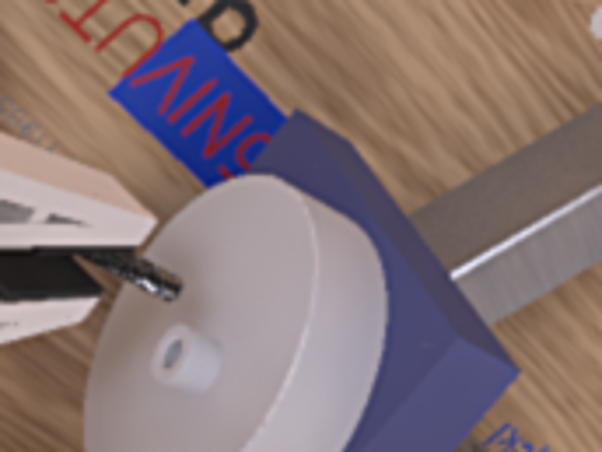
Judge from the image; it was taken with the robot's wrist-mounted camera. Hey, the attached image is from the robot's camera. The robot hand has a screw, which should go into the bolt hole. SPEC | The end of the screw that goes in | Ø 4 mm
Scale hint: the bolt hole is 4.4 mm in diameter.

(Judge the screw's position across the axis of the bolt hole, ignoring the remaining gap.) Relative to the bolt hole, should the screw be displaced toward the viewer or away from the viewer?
Away from the viewer
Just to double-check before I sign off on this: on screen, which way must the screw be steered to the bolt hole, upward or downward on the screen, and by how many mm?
Downward, 8 mm
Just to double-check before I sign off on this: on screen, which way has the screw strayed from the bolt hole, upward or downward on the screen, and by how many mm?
Upward, 8 mm
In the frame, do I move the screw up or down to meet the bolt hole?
down
